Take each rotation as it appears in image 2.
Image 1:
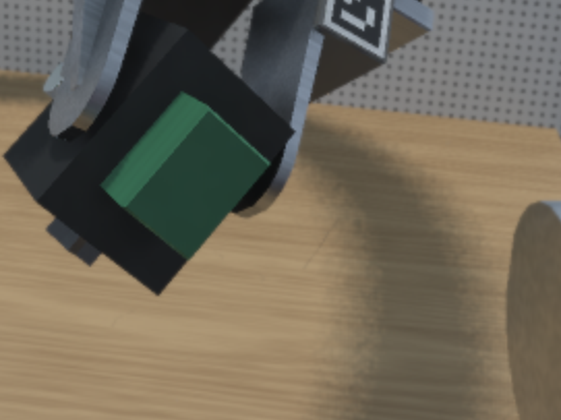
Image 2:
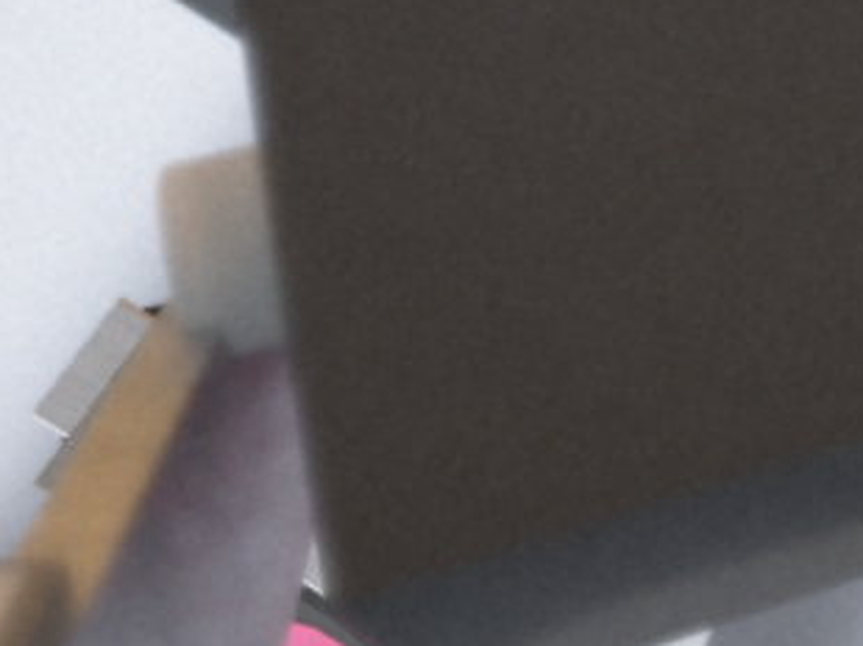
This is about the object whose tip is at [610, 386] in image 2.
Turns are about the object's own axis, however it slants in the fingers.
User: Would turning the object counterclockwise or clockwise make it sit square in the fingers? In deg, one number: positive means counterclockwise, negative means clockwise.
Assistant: -15
